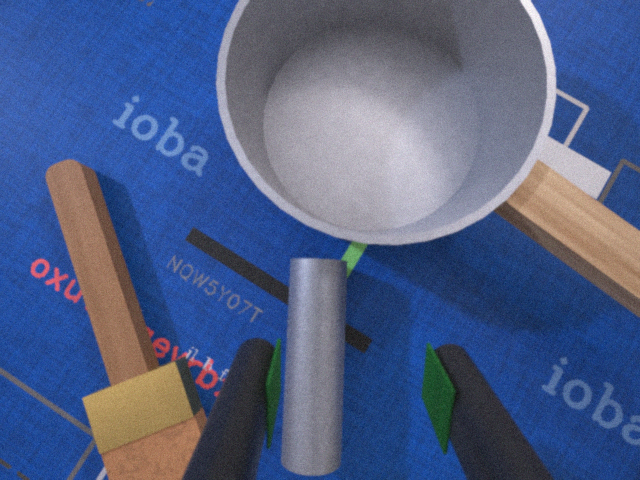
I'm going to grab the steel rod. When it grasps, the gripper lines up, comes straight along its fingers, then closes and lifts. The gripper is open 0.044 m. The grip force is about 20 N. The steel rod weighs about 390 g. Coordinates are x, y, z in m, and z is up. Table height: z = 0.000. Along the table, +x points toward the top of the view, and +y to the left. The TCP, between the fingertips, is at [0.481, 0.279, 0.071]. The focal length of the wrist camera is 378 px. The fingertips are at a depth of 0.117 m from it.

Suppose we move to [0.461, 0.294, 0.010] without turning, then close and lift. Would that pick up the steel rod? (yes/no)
yes

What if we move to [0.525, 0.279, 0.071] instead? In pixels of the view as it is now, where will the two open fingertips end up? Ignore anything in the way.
[282, 224] and [419, 228]

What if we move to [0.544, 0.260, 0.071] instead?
[340, 166] and [475, 169]

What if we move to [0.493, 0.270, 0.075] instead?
[309, 326] and [455, 331]

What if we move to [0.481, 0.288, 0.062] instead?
[255, 359] and [387, 363]
